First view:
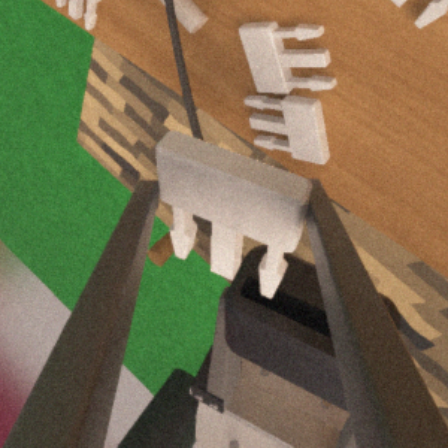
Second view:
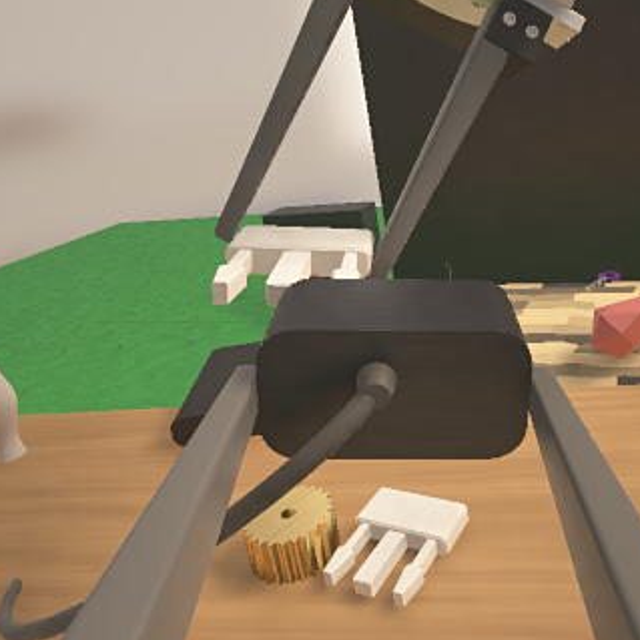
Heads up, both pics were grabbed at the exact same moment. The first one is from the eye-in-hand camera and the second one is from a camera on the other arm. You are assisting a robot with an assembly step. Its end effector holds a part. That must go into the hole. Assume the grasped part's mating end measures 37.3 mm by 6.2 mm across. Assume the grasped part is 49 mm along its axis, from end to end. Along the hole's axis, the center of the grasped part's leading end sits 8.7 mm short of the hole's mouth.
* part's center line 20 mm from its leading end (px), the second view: (294, 269)
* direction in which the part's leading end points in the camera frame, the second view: [0.03, 0.28, -0.96]
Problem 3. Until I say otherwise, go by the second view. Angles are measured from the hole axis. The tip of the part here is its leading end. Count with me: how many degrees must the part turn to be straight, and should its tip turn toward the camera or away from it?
2.8 degrees, away from the camera.
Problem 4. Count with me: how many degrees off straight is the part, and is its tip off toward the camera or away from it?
2.8 degrees, toward the camera.
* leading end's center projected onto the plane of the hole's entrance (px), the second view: (274, 310)
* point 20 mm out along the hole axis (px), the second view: (382, 284)
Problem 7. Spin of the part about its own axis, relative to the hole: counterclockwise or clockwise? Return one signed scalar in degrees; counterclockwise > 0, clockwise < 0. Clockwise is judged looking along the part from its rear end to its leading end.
+1.3
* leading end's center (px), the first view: (225, 268)
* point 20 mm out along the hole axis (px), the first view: (304, 279)
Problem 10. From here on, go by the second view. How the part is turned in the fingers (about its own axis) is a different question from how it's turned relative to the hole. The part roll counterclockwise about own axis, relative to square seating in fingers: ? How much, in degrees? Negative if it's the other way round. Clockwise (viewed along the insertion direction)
-25.3
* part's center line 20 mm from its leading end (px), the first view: (228, 230)
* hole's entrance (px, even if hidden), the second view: (380, 317)
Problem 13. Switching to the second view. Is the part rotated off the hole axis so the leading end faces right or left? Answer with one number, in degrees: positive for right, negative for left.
-1.1
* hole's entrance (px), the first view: (298, 310)
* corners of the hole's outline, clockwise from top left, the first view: (247, 275), (360, 327), (353, 349), (238, 294)
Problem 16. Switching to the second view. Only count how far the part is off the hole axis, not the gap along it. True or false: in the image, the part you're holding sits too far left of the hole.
True
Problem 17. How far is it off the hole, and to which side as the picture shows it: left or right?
24 mm to the left
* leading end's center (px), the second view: (281, 295)
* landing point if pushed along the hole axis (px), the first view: (225, 281)
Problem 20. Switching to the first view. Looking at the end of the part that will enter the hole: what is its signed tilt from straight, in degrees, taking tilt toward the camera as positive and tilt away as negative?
2.7°
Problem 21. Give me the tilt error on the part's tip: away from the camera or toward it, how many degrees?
Toward the camera, 2.7°
